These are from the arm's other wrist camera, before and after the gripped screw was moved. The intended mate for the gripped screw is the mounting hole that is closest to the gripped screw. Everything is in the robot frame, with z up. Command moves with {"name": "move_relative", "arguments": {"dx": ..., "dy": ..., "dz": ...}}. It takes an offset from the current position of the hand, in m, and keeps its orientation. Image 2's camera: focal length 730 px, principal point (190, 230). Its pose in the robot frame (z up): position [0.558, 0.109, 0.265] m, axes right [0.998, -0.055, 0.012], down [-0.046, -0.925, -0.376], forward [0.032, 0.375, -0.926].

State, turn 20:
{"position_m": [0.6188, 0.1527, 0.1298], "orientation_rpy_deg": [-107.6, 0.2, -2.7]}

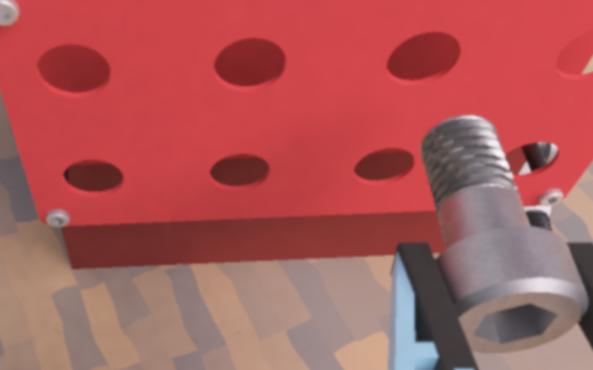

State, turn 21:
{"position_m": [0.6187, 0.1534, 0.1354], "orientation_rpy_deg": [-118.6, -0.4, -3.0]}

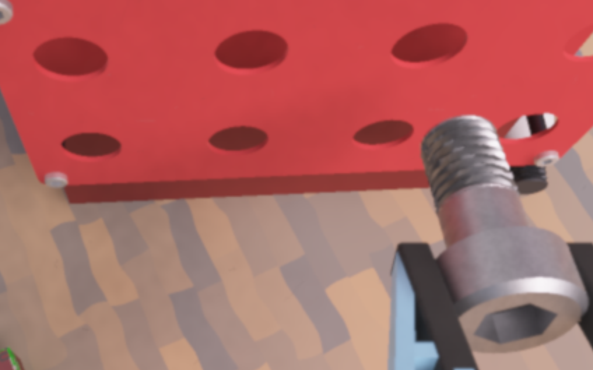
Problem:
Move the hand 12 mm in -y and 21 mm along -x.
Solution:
{"name": "move_relative", "arguments": {"dx": -0.0210, "dy": -0.0120, "dz": 0.0000}}
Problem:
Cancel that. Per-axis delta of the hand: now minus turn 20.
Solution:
[-0.0001, 0.0007, 0.0056]
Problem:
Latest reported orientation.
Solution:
[-118.6, -0.4, -3.0]
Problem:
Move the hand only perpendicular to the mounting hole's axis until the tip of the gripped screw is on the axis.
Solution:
{"name": "move_relative", "arguments": {"dx": -0.0020, "dy": 0.0000, "dz": 0.0008}}
